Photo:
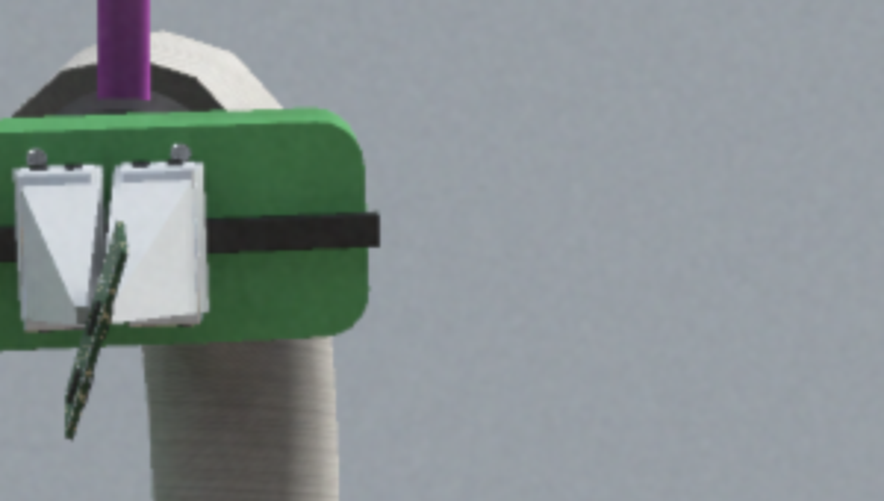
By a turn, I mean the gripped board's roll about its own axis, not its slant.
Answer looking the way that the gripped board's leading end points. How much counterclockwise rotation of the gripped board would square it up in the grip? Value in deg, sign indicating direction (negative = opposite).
-19
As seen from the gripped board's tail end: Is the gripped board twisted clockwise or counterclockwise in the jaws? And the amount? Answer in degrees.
counterclockwise, 19°
